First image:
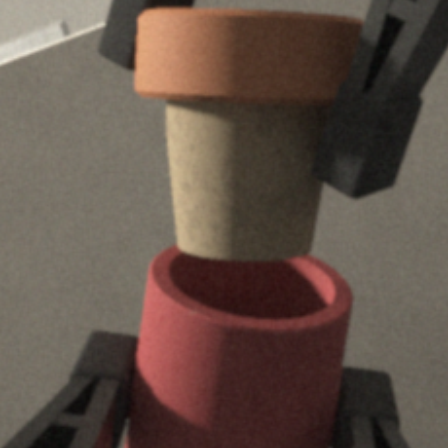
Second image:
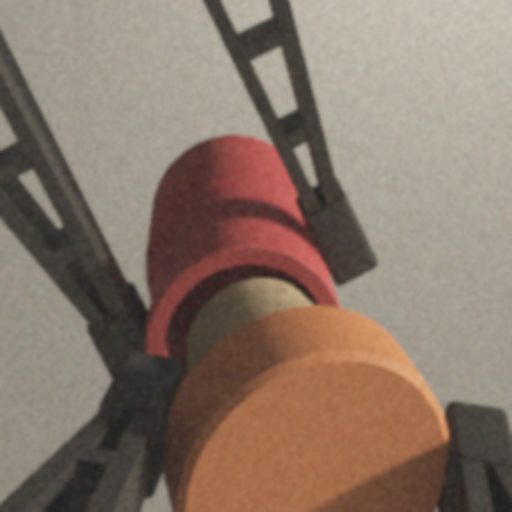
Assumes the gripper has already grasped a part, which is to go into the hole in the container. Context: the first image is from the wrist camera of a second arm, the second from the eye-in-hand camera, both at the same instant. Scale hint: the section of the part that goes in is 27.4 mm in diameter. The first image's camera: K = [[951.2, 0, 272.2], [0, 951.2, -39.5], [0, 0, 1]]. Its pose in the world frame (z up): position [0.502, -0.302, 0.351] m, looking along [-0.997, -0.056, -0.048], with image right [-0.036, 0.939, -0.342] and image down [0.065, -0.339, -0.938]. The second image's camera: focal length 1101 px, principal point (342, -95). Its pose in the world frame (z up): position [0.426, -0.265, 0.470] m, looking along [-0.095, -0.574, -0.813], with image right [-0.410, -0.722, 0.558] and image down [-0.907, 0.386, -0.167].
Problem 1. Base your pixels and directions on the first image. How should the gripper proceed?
Tilt the part's back end 6° to the right and 12° nearer to the camera, pivoting on its leading end. Move the part 2 mm to the right and 3 mm further from the camera. Then push it straight in.
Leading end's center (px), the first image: (244, 247)
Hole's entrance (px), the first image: (251, 278)
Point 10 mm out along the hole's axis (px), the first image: (260, 221)
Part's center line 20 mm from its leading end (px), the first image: (249, 123)
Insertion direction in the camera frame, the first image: [-0.14, 0.98, 0.10]
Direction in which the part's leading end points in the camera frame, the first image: [-0.04, 0.99, -0.11]
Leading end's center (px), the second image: (252, 340)
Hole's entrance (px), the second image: (247, 345)
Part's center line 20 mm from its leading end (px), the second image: (284, 410)
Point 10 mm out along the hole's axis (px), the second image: (250, 370)
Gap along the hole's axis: 6 mm
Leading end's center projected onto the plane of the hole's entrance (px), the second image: (250, 325)
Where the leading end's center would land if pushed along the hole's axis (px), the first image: (239, 284)
